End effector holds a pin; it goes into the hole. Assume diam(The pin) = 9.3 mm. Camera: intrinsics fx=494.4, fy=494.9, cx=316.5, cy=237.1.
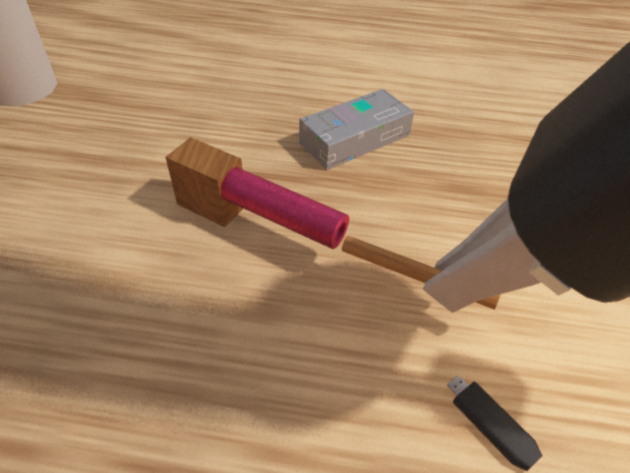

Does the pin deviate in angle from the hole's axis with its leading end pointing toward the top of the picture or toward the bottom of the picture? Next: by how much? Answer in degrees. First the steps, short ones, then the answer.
Leading end at [345, 243]
50 mm back along its center line: [434, 277]
If it were straight, that would be at [432, 282]
The difference has a component of 5.9 px toward the top of the picture
At about 1.98 px/mm, that's 5.9 / 1.98 = 3.0 mm
Its back end leans asin(3.0 / 50) = 3° that way, so its leading end points toward the bottom of the picture
Final answer: Down, 3°
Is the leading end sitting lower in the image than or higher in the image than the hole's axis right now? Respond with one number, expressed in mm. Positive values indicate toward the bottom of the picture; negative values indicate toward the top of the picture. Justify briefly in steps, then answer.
Leading end at [345, 243], hole at [340, 232]
Gap along the axis ≈ 4.7 mm
Pushed straight in, it lands at [337, 240]
Its miss has a component of 8.3 px toward the bottom of the picture
Scale that way ≈ 1.86 px/mm
Offset = 8.3 / 1.86 = 4.5 mm
Final answer: +4.5
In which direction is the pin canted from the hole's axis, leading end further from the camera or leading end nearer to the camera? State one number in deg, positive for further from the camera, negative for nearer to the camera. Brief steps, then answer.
If it were straight, the pin would be seen about 75° from end-on
It's seen about 74° from end-on
Its back end leans 75 - 74 = 1° nearer to the camera, so its leading end points further from the camera
Final answer: +1
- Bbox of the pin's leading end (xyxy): [341, 235, 349, 251]
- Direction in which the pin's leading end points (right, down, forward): [-0.88, -0.34, 0.33]
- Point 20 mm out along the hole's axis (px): [374, 247]
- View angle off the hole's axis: 74°
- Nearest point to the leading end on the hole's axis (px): [348, 235]
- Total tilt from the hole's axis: 4°
